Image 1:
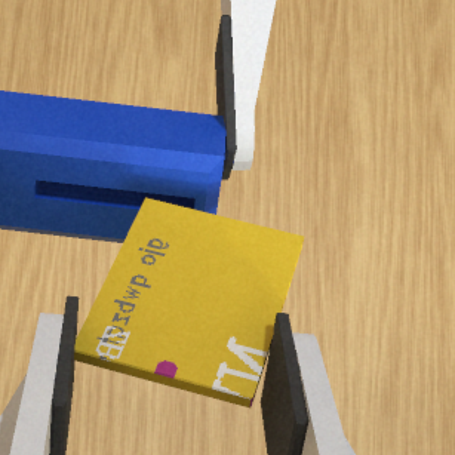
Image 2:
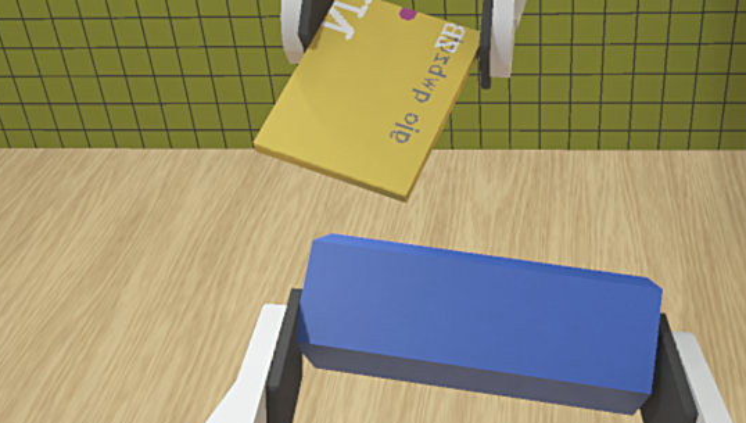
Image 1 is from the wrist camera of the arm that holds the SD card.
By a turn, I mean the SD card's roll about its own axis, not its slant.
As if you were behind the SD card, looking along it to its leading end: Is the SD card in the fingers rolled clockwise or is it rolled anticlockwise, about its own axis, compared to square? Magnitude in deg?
2 degrees anticlockwise
